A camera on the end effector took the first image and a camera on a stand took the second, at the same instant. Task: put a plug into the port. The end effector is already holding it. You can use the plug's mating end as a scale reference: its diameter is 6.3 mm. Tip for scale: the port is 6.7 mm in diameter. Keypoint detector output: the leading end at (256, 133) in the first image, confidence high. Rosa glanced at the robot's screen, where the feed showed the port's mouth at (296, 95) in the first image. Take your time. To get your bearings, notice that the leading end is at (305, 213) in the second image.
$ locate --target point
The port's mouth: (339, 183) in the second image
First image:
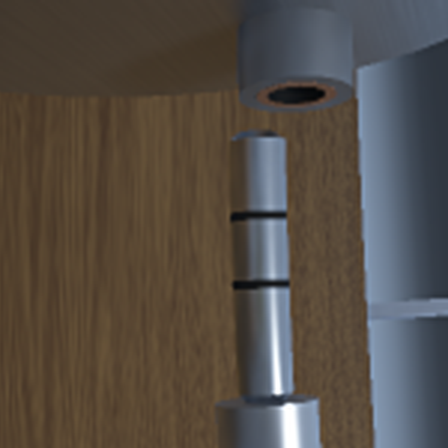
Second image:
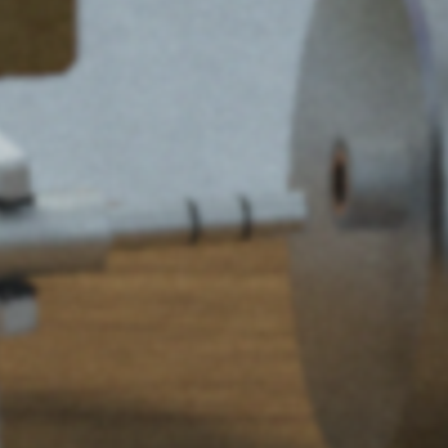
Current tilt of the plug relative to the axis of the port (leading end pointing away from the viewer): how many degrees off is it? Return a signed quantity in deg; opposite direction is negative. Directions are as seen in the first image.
-6

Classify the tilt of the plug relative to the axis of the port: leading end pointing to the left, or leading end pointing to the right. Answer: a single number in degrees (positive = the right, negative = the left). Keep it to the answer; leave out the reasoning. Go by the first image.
1
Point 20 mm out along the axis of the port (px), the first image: (303, 269)
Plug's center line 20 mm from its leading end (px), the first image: (261, 311)
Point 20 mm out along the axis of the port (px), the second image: (197, 185)
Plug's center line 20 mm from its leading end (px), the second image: (167, 224)
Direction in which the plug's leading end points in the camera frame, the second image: [0.98, -0.09, 0.16]
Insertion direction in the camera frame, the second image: [1.00, -0.02, 0.08]
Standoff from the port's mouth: 0.004 m
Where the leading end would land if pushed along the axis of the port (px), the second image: (335, 213)
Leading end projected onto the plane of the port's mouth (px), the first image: (255, 97)
